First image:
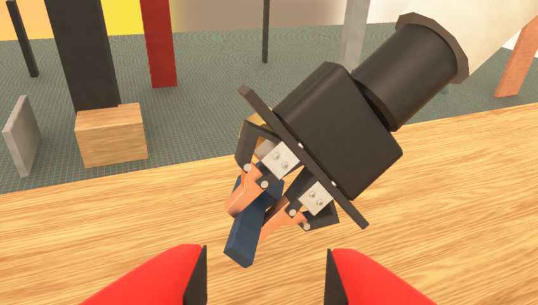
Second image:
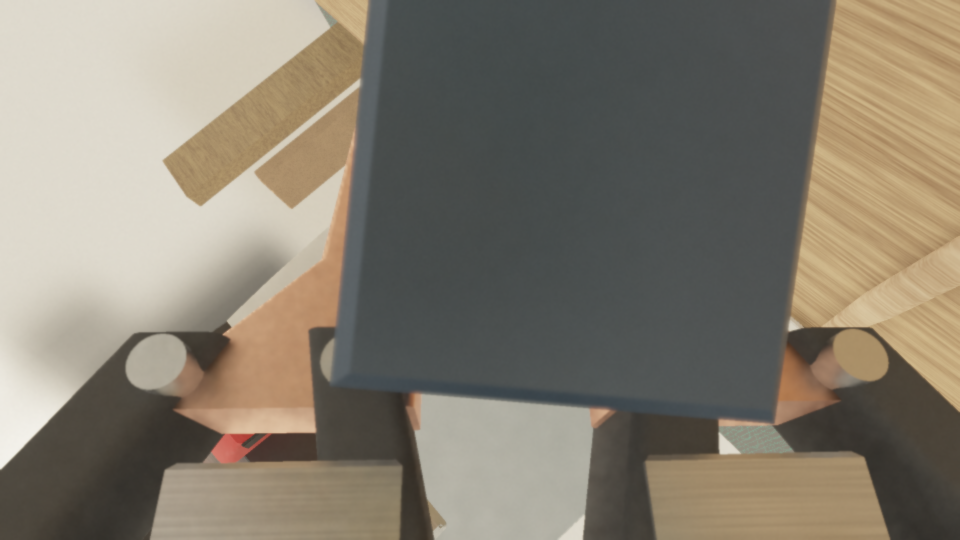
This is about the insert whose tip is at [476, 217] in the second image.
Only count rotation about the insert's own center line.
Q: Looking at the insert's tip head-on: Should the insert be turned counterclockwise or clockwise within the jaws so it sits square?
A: Clockwise

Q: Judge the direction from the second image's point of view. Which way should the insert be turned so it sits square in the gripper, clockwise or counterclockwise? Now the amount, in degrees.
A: Counterclockwise, 6.5°

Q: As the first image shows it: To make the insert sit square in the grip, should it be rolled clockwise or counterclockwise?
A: Clockwise
